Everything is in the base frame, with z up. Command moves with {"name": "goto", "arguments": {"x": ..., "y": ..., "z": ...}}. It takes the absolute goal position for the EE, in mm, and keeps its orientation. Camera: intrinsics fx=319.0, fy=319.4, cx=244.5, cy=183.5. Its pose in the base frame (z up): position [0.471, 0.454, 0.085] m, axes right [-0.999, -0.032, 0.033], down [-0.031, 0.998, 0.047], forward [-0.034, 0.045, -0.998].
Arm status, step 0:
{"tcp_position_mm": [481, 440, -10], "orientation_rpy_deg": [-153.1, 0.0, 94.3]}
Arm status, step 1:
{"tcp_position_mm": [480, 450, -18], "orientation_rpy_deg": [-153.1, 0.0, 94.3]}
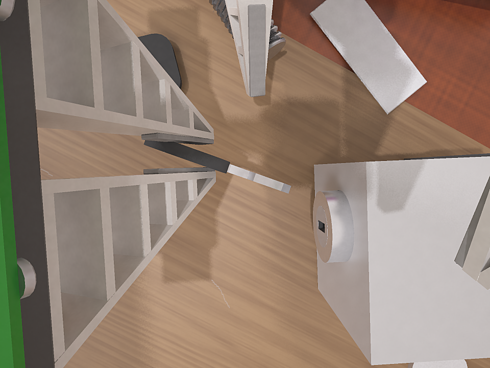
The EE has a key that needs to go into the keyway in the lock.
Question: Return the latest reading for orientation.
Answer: [-153.1, 0.0, 94.3]

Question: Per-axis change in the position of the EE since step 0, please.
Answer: [-1, 10, -8]

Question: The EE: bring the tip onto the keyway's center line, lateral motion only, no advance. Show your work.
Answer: Now at [480, 450, -18]
Move by [-1, 12, 2]
x: 480 - 1 = 479
y: 450 + 12 = 462
z: -18 + 2 = -16
=> {"name": "goto", "arguments": {"x": 479, "y": 462, "z": -16}}
